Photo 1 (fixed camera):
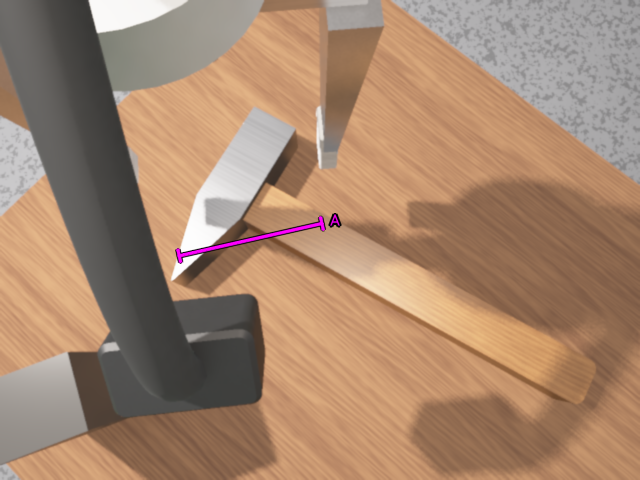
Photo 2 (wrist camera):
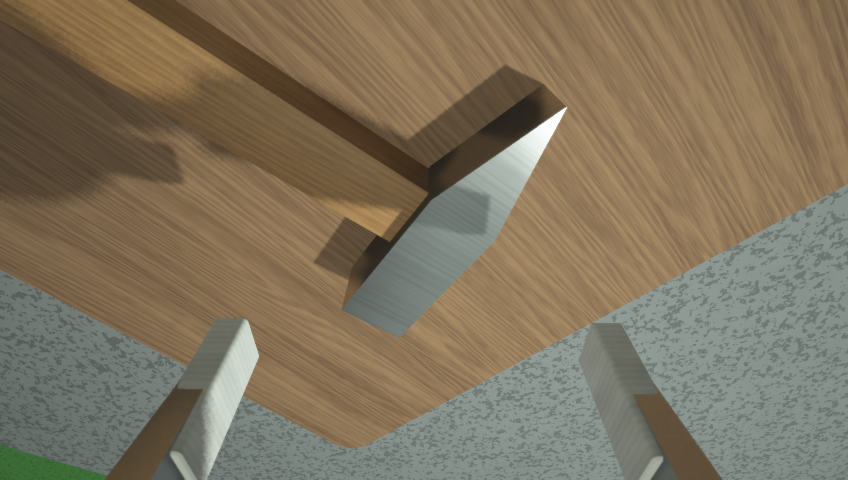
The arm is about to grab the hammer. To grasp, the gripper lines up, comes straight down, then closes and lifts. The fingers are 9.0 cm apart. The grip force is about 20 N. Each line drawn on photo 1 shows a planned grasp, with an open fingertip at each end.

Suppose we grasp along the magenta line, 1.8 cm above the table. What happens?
A finger hits the hammer on the way in.
